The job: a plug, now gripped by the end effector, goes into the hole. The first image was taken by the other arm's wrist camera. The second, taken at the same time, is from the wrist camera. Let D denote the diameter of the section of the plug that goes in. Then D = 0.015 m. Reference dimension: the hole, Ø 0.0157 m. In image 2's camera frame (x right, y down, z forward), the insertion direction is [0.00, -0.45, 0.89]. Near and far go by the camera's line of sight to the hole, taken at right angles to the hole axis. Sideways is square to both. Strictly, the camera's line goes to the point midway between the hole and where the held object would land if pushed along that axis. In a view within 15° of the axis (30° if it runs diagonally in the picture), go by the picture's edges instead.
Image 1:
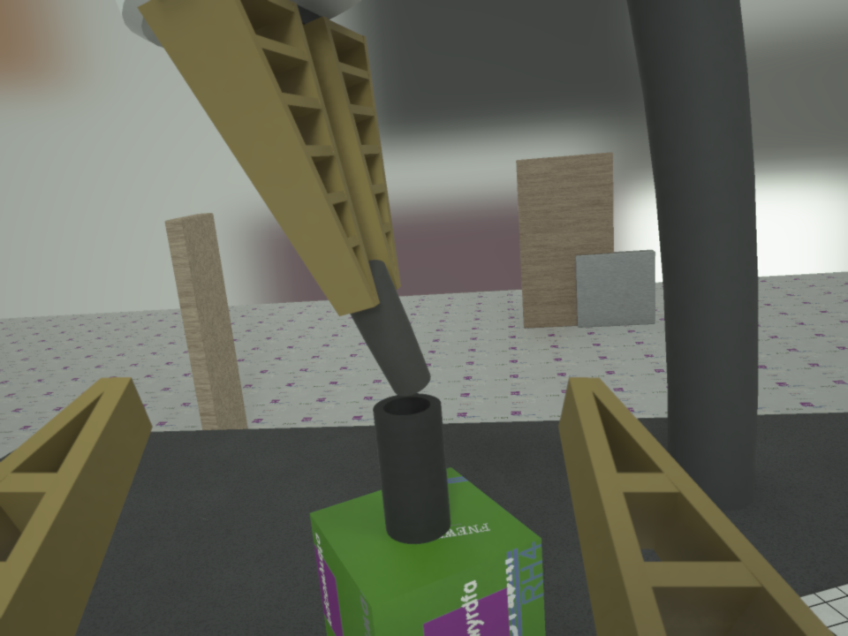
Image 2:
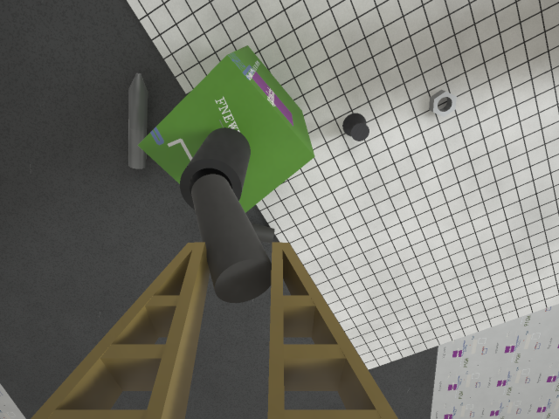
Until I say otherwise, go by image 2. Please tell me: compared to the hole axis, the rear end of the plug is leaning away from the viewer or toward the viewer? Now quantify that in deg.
Away, 1°

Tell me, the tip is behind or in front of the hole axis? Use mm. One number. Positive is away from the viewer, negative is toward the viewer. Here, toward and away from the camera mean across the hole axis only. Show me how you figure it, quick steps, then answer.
Image 2: tip at [210, 190], hole at [210, 188]
Image 1: tip at [411, 382], hole at [407, 405]
Let g be the gap along the axis, d the offset away from image 2's camera, and s the offset to the right in image 2
s ≈ 0.3 mm
In image 2 it looks 0.8 mm out along the axis: 0.44 g + 0.9 d = 0.8
In image 1 it looks 7.3 mm out along the axis: 0.93 g + 0.26 d - 0.27 s = 7.3
Solving: g = 8.9 mm, d = -3.5 mm
=> -3.5

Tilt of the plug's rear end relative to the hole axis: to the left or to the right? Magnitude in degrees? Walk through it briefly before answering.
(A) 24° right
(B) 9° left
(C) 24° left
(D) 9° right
Tip at [210, 190]
30 mm back along its center line: [233, 250]
If it were straight, that would be at [191, 236]
The difference has a component of 44.8 px to the right
At about 3.72 px/mm, that's 44.8 / 3.72 = 12.0 mm
Its rear end leans asin(12.0 / 30) = 24° that way, so its tip points to the left
=> A
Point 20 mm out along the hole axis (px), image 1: [401, 347]
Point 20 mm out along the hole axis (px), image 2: [199, 213]
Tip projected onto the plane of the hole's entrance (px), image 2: [215, 180]
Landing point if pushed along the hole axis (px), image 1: [414, 408]

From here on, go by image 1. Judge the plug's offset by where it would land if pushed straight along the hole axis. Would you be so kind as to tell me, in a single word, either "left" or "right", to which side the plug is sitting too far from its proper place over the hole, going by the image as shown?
right

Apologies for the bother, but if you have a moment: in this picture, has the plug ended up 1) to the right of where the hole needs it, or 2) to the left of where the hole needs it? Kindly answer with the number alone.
1
